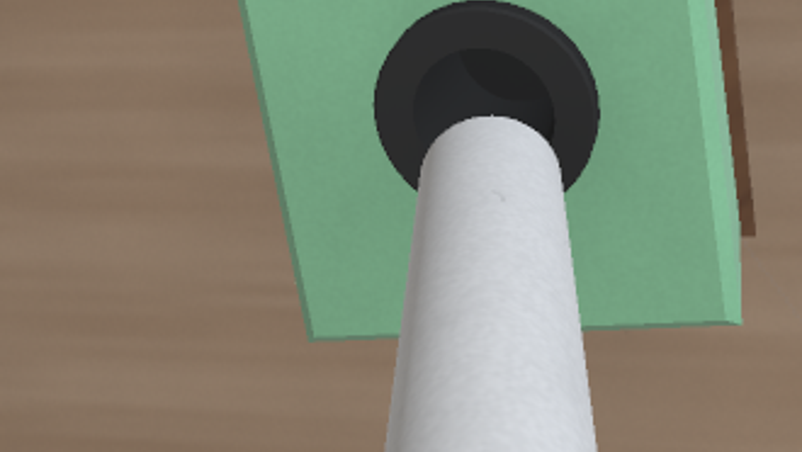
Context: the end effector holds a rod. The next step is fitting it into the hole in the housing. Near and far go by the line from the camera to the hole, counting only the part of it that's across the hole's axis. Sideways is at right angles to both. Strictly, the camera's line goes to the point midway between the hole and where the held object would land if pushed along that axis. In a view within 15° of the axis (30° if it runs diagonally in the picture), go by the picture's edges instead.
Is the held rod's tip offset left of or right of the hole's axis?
right

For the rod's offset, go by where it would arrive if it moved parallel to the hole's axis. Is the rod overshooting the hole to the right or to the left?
right

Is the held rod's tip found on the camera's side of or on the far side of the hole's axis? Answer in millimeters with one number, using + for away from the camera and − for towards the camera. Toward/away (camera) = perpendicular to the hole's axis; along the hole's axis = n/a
4.4

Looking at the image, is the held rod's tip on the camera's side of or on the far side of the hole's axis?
far side

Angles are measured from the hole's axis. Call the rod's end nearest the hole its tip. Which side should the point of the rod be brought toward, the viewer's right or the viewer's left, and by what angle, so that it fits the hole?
The viewer's right, 9°

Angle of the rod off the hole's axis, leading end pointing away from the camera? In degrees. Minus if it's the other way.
5

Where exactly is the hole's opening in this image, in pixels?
[483, 116]

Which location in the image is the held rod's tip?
[490, 174]

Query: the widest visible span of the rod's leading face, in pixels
104 px

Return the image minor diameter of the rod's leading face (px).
95 px

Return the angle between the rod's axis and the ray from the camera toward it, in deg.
24°

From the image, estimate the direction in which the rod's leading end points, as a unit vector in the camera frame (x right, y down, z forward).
[-0.01, -0.24, 0.97]

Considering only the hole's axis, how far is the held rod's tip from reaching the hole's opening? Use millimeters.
3.8 mm

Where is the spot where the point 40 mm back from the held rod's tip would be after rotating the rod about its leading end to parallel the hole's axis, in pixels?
[402, 383]

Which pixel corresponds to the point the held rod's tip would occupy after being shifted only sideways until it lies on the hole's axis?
[477, 129]

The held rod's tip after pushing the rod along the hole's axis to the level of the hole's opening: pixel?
[496, 160]
